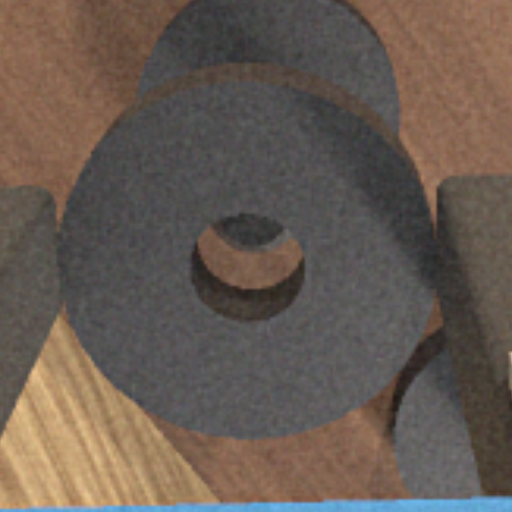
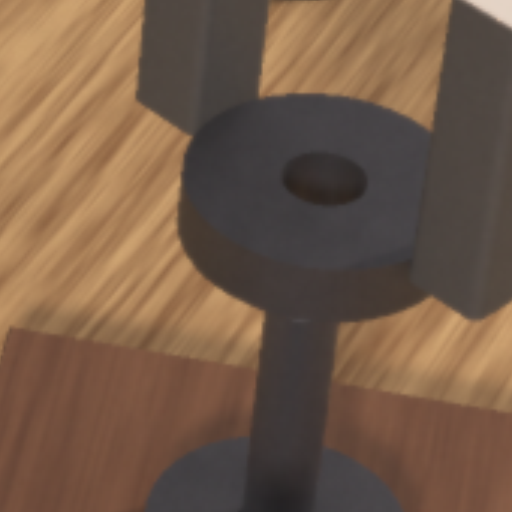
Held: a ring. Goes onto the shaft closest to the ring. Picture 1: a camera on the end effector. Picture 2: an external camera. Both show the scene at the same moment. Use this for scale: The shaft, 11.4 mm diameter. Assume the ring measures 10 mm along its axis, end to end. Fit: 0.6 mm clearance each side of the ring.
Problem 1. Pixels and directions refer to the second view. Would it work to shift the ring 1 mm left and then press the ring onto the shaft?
Yes. It's already straight, so go ahead.
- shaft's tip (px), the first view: (253, 213)
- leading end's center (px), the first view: (251, 238)
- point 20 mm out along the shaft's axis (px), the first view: (244, 271)
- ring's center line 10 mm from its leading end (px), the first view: (247, 268)
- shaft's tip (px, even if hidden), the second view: (305, 290)
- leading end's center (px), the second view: (317, 232)
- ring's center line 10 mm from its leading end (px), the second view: (324, 179)
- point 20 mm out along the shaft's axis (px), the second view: (318, 185)
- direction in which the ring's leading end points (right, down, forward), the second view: [-0.01, 0.79, 0.62]
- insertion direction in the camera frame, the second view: [-0.01, 0.79, 0.62]
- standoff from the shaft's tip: 11 mm
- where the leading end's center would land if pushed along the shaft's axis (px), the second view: (310, 289)
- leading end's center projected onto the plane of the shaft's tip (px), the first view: (255, 208)
